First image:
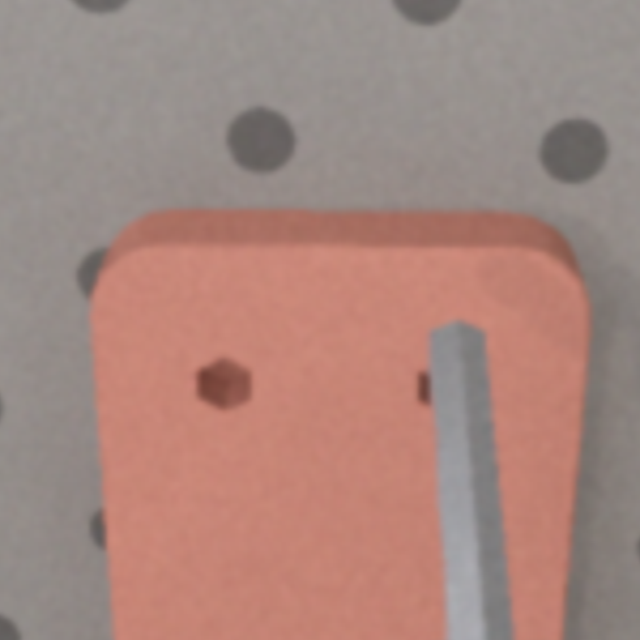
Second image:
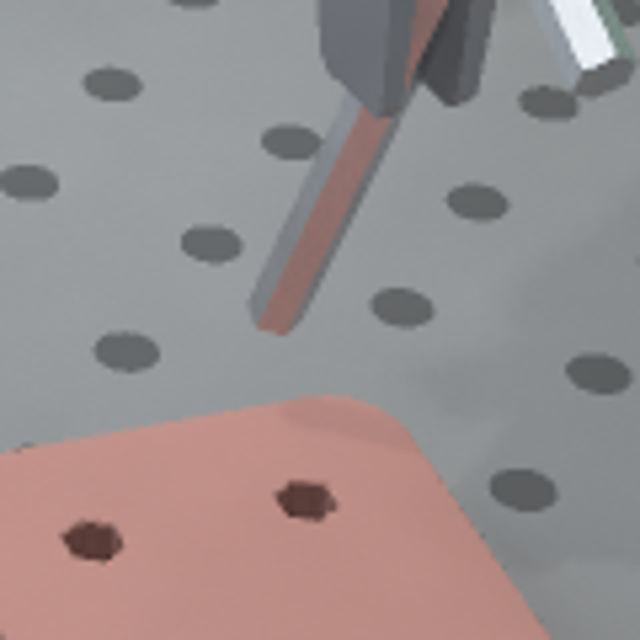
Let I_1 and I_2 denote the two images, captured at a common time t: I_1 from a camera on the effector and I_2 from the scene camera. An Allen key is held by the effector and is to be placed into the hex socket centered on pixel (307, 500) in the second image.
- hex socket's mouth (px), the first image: (445, 388)
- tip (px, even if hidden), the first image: (456, 338)
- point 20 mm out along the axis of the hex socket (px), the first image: (453, 474)
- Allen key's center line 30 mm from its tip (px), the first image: (474, 562)
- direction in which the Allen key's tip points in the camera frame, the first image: [-0.01, -0.75, 0.66]
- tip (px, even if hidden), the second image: (273, 314)
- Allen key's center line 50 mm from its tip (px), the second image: (401, 49)
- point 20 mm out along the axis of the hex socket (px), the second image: (331, 365)
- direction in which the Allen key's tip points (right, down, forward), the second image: [-0.11, 0.46, 0.88]
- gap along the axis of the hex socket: 16 mm
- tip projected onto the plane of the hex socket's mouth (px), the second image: (256, 423)
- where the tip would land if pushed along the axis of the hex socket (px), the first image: (448, 276)
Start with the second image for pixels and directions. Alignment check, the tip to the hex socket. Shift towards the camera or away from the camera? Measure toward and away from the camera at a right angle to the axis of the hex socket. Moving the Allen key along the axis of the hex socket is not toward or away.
towards
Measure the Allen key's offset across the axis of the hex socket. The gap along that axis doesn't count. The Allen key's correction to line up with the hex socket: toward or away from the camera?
Toward
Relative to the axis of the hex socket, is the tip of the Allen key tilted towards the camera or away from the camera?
away
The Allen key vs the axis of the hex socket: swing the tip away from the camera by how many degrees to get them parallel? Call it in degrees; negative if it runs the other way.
-16.4
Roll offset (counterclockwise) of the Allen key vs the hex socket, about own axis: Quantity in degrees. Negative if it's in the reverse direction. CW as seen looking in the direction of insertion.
0.0
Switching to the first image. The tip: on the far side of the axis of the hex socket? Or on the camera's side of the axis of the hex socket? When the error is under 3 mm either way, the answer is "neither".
camera's side
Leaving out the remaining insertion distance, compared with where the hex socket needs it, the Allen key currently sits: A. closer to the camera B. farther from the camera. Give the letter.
A
